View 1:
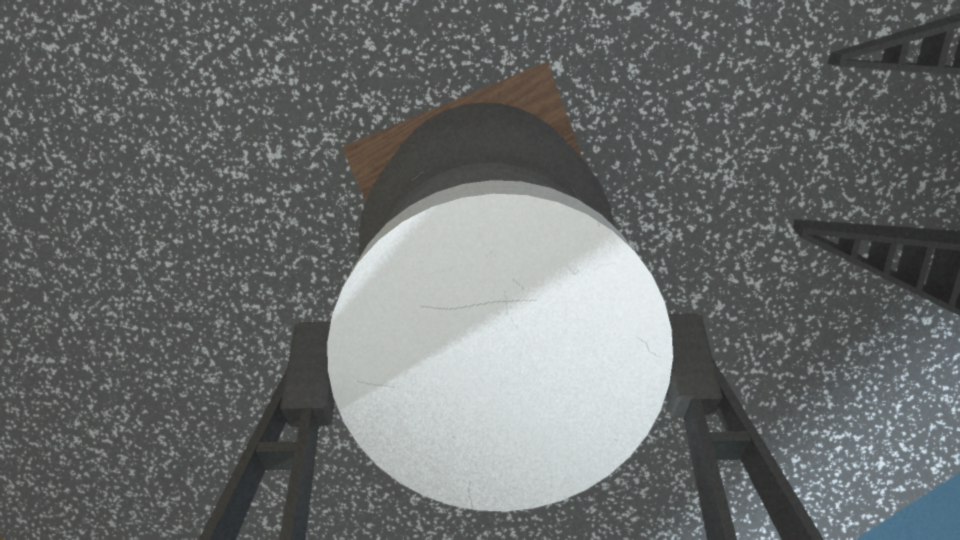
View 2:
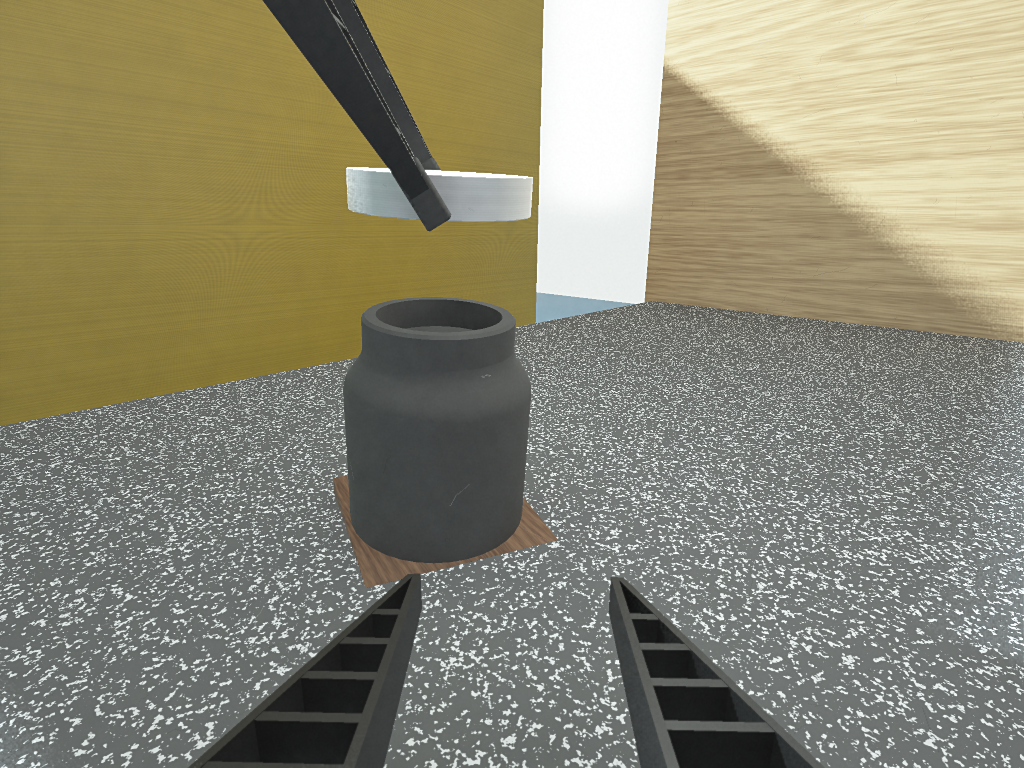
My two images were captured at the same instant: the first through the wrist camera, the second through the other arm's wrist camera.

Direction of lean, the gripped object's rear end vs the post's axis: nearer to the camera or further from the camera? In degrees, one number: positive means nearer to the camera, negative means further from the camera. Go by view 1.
0
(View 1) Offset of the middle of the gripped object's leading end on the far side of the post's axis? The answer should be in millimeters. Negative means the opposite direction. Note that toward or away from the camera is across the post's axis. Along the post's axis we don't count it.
-0.1
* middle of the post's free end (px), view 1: (488, 280)
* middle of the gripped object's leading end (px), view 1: (498, 336)
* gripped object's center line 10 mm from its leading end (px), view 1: (499, 358)
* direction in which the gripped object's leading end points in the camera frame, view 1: [0.00, -0.30, 0.95]
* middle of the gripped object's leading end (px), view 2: (441, 211)
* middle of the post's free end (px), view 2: (439, 314)
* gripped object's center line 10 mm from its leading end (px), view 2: (441, 179)
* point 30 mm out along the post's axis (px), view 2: (440, 226)
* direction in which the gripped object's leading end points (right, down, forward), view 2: [-0.05, 0.93, 0.37]
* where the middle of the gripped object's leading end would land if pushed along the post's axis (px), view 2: (440, 315)
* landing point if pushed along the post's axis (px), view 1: (493, 279)
